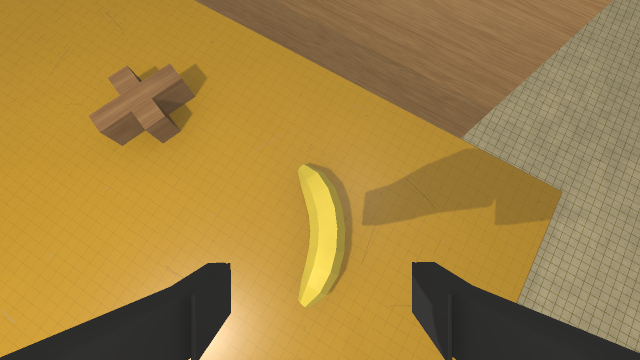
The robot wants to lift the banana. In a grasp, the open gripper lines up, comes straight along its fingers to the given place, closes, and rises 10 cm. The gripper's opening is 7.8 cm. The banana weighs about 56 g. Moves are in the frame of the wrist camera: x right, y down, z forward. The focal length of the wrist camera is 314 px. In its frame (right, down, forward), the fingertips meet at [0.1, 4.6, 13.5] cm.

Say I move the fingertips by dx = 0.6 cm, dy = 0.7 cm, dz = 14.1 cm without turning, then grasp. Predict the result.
It's held firmly, and lifts cleanly.

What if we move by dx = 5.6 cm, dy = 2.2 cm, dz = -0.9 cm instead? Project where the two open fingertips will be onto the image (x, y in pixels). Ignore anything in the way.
[363, 349] and [556, 348]

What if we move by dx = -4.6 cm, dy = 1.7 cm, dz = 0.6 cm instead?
[132, 321] and [305, 320]

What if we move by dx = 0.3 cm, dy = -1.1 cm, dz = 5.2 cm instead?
[261, 239] and [391, 239]

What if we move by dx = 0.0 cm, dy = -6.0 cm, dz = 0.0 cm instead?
[231, 149] and [411, 148]

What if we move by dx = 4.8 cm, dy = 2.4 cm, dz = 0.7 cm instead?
[342, 334] and [513, 333]

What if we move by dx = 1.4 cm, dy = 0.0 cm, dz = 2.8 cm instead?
[273, 269] and [423, 268]

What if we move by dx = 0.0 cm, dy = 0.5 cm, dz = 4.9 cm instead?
[254, 268] and [387, 268]

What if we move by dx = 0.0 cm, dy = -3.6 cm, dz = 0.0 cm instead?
[231, 205] and [411, 204]
